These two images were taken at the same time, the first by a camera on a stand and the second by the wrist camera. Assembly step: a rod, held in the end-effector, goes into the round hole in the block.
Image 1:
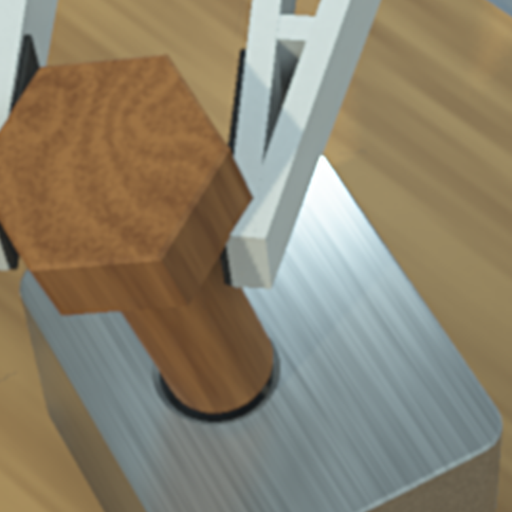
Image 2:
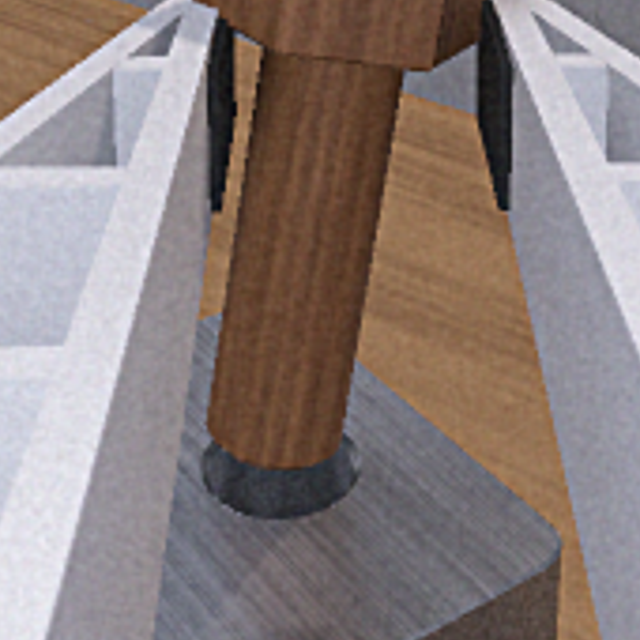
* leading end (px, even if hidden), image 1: (221, 365)
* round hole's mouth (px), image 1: (216, 369)
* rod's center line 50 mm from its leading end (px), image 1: (119, 194)
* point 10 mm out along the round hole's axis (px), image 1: (211, 329)
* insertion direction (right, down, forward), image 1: [0.01, 0.53, 0.85]
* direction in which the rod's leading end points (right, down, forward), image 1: [0.18, 0.41, 0.89]
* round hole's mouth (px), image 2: (280, 463)
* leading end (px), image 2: (271, 440)
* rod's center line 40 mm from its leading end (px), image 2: (330, 79)
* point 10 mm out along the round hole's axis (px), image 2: (279, 383)
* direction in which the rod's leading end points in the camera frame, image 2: [-0.15, 0.96, 0.21]
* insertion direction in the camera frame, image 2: [0.00, 0.93, 0.36]
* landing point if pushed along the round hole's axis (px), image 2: (272, 459)
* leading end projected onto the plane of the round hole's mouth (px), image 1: (222, 374)

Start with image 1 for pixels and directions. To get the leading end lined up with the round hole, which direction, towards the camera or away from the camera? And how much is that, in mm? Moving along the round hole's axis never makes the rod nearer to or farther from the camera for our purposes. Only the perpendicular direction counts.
away, 0.9 mm

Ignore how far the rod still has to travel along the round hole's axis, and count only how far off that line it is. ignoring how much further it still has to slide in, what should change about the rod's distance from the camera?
make it farther

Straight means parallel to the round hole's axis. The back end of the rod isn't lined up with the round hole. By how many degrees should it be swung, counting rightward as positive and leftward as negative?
+11°

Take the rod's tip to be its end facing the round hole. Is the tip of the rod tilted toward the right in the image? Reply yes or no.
yes

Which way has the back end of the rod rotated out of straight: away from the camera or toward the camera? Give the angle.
Toward the camera, 6°

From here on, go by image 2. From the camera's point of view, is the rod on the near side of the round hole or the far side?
The far side.

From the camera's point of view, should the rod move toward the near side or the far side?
Toward the near side.
